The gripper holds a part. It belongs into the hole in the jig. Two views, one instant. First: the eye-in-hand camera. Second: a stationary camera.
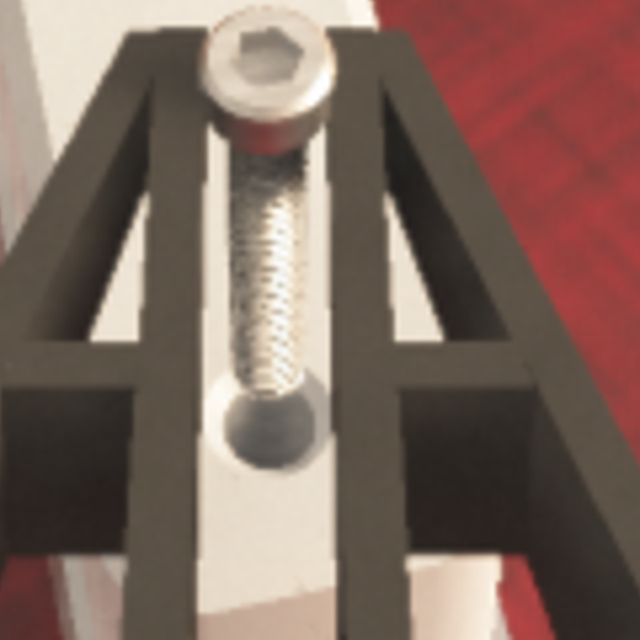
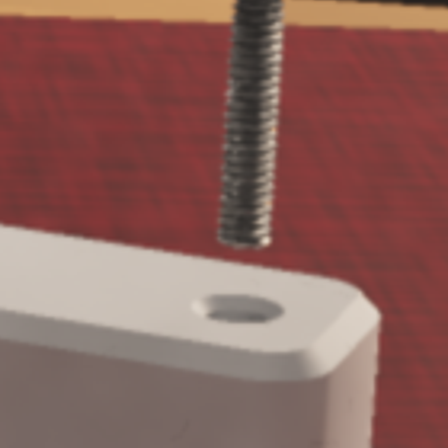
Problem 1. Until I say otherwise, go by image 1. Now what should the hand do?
It's lined up and straight, so guide it straight in.
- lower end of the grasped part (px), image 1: x=268, y=366
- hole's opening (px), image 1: x=269, y=416
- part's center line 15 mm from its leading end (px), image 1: x=267, y=210
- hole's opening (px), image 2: x=238, y=308
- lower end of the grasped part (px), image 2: x=243, y=241
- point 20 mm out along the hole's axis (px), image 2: x=254, y=51
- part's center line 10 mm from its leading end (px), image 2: x=251, y=112
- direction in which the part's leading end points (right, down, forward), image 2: [-0.11, 0.93, 0.35]
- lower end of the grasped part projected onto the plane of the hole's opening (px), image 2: x=239, y=309
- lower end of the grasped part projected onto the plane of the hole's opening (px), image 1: x=268, y=418

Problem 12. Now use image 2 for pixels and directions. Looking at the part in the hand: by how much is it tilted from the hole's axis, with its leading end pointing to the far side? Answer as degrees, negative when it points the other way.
0
